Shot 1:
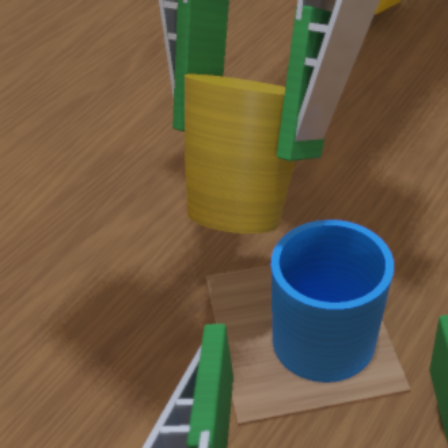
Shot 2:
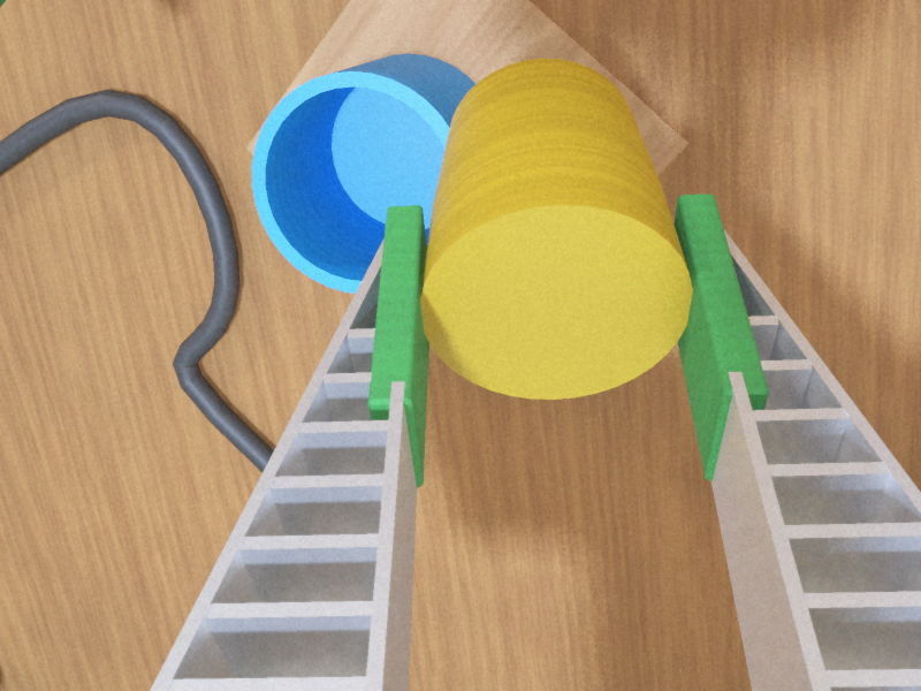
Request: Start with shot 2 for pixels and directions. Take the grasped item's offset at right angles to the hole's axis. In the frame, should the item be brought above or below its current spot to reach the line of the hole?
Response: Below
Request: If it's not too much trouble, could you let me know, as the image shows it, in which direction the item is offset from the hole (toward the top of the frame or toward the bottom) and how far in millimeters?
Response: Toward the top of the frame, 10.1 mm
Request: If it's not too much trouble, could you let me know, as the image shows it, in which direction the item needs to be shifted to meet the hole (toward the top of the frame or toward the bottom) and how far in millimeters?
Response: Toward the bottom of the frame, 10.1 mm
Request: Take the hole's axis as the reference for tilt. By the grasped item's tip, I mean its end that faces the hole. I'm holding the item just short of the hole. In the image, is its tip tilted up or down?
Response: Up
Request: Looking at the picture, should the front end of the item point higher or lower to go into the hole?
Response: lower
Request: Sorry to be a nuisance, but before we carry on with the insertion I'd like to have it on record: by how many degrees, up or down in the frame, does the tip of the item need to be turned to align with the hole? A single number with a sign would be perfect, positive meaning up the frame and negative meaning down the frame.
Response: -26°
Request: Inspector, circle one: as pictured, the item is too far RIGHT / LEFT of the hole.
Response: Right
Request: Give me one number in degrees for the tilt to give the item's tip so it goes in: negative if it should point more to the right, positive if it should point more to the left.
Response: -9°
